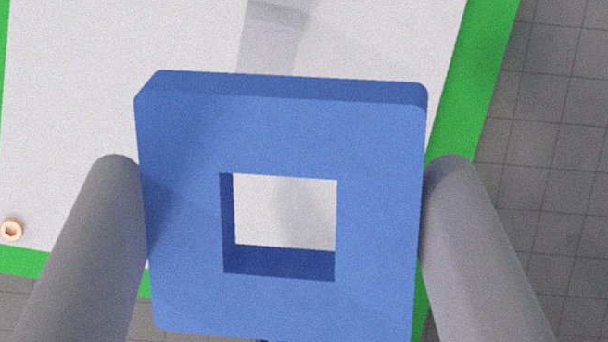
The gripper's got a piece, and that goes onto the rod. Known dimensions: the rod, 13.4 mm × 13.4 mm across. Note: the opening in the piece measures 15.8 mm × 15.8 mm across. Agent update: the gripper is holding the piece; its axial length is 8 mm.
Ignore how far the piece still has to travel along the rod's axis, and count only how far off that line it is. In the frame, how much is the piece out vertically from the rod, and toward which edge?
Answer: 0.7 mm, toward the bottom edge
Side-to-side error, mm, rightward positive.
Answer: 3.2 mm
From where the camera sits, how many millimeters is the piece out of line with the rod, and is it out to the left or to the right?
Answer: 3.2 mm, to the right
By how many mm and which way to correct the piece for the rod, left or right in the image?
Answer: 3.2 mm left
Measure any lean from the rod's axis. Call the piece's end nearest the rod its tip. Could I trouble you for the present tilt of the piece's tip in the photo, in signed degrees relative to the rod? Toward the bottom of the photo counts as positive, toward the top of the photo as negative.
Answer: -5.7°
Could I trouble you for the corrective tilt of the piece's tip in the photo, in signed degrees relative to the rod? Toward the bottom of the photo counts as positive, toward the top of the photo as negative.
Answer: +5.7°
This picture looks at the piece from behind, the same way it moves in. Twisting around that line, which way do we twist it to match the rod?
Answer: Clockwise.
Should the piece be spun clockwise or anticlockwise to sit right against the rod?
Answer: clockwise
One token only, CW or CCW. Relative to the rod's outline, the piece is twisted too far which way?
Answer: CCW
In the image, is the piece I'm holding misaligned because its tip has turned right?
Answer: Yes
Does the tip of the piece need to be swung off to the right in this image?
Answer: No.
